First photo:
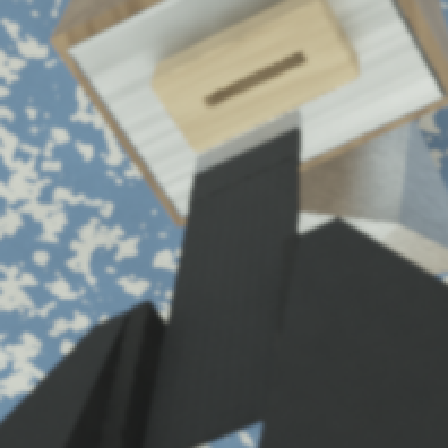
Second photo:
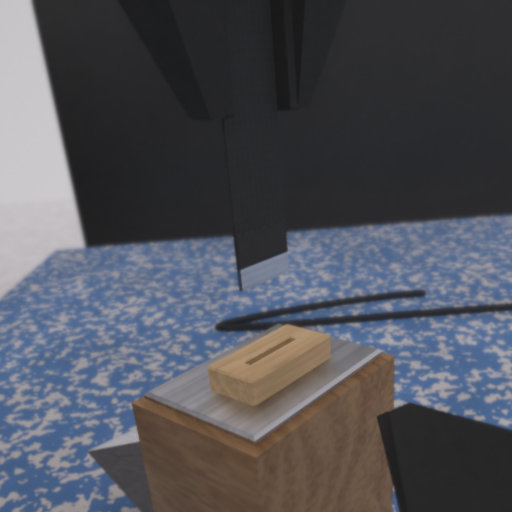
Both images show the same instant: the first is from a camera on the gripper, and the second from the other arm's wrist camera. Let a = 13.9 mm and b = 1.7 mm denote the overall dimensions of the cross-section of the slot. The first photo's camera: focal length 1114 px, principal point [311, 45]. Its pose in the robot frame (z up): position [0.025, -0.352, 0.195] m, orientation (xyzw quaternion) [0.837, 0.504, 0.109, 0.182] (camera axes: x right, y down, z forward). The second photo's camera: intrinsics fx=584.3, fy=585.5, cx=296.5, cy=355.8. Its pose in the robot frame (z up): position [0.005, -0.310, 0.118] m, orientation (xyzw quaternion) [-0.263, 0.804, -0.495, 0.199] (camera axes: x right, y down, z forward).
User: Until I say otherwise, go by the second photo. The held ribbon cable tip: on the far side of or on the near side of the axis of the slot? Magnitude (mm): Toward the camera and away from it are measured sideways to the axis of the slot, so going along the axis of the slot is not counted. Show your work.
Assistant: The second photo: tip at [265, 280], slot at [271, 349]
The first photo: tip at [248, 135], slot at [254, 80]
Let g be the gap along the axis, d the offset away from the second photo's camera, and s the offset to the right in the second photo
s ≈ 0.0 mm
In the second photo it looks 12.8 mm out along the axis: 0.91 g + 0.42 d = 12.8
In the first photo it looks 6.3 mm out along the axis: 0.45 g + 0.87 d - 0.2 s = 6.3
Solving: g = 14.1 mm, d = 0.0 mm
Answer: 0.0 mm
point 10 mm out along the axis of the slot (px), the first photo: [250, 118]
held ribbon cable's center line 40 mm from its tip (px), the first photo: [222, 380]
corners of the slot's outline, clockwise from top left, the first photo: [203, 98], [301, 51], [307, 62], [209, 109]
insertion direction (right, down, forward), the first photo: [0.00, -0.42, 0.91]
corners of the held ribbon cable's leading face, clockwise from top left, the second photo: [239, 291], [285, 271], [289, 271], [242, 291]
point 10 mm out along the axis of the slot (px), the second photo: [266, 301]
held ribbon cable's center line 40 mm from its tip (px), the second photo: [243, 36]
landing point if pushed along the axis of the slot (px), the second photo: [271, 349]
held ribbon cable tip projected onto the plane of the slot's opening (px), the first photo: [254, 80]
